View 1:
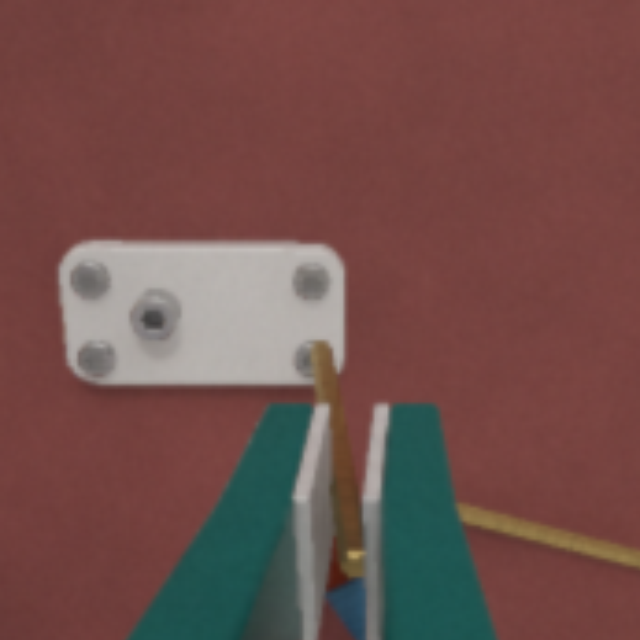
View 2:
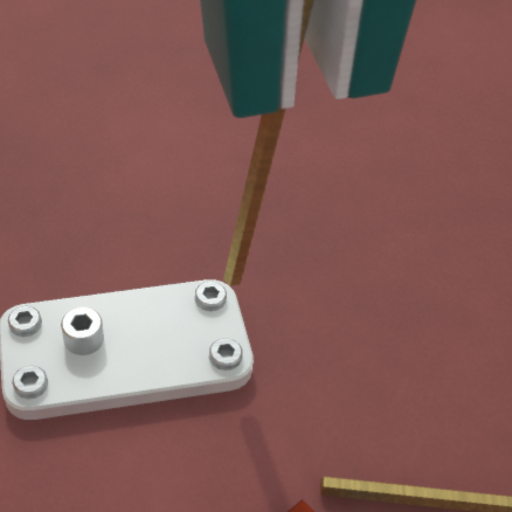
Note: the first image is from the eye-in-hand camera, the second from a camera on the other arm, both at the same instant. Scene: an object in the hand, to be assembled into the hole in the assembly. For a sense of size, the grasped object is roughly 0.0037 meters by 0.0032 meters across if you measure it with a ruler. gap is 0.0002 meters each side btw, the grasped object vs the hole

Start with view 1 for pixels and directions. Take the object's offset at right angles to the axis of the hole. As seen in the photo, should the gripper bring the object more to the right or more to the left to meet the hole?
It should bring it more to the left.

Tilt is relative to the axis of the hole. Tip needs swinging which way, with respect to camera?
Toward the camera.

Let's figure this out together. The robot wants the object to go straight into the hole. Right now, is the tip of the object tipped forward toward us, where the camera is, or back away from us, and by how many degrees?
Back away from us, 2 degrees.

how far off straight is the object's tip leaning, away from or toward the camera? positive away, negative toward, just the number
+2°

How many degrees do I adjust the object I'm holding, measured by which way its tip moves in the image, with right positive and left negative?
5°

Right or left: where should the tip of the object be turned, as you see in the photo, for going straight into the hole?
right

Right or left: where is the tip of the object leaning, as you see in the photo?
left
